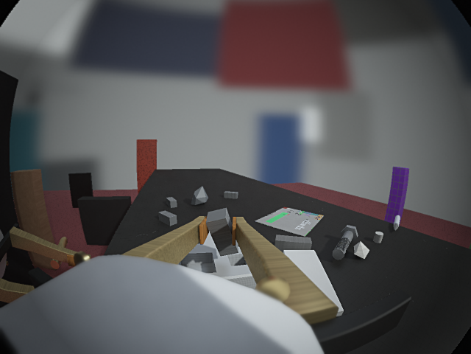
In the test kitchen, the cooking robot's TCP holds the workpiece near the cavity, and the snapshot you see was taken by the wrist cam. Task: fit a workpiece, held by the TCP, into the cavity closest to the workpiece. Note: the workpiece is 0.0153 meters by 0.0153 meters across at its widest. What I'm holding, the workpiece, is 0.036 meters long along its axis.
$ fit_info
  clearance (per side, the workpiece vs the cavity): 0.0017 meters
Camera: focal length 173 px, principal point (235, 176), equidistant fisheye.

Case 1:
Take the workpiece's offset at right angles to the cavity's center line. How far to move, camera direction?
5.8 mm away from the camera.

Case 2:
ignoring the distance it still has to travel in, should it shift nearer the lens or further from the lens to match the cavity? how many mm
further from the lens, 5.8 mm

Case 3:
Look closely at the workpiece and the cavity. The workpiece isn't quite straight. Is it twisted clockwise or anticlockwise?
clockwise

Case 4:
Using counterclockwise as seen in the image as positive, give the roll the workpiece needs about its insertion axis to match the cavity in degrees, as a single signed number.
13

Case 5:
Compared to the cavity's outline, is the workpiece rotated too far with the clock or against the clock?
with

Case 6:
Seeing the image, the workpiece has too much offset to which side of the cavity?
The left

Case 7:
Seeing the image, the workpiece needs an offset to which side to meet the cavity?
The right

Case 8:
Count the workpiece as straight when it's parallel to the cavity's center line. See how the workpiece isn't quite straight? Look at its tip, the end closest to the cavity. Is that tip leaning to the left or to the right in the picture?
Right

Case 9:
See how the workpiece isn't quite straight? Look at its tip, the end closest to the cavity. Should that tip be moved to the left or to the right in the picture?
Left

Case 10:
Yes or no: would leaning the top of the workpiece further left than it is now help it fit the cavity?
no

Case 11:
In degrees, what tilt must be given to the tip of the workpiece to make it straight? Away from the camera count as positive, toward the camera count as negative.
-12°

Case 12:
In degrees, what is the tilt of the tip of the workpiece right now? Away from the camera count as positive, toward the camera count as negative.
+12°
